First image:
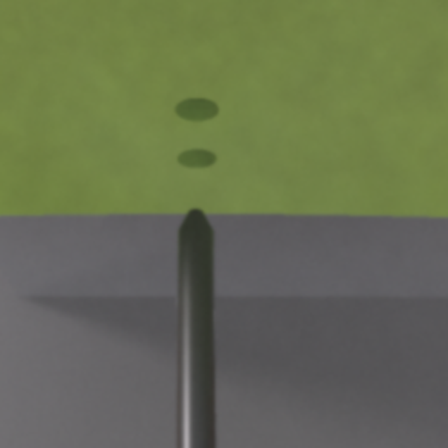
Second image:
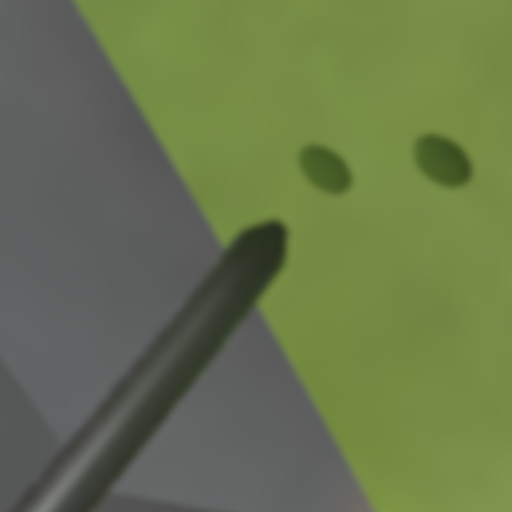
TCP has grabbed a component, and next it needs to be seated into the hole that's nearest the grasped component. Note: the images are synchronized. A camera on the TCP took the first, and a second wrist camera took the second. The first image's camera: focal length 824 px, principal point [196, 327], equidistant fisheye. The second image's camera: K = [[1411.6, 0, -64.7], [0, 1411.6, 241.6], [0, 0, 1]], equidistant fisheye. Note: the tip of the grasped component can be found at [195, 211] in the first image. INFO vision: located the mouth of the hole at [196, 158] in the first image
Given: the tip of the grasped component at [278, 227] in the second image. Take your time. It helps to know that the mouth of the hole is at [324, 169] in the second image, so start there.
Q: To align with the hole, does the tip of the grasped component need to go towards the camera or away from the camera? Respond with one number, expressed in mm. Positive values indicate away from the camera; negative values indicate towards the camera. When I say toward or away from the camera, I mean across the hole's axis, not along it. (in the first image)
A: 0.0

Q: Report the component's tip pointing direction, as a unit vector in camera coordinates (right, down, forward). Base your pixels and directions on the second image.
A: [0.63, -0.64, 0.44]

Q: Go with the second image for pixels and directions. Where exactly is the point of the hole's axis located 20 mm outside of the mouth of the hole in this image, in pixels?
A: [183, 350]

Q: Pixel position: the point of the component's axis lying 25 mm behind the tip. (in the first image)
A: [196, 425]

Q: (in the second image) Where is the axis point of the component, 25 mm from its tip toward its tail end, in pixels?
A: [79, 476]

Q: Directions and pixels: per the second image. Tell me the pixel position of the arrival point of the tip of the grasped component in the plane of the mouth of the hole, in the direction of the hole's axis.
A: [324, 168]

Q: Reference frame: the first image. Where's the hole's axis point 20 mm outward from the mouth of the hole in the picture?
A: [196, 318]

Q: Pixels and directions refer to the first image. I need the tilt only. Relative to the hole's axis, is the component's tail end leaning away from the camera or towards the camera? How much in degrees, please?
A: 0 degrees

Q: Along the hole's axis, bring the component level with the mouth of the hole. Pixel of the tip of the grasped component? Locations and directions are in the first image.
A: [195, 158]

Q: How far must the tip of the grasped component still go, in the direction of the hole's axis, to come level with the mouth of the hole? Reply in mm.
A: 7.1 mm
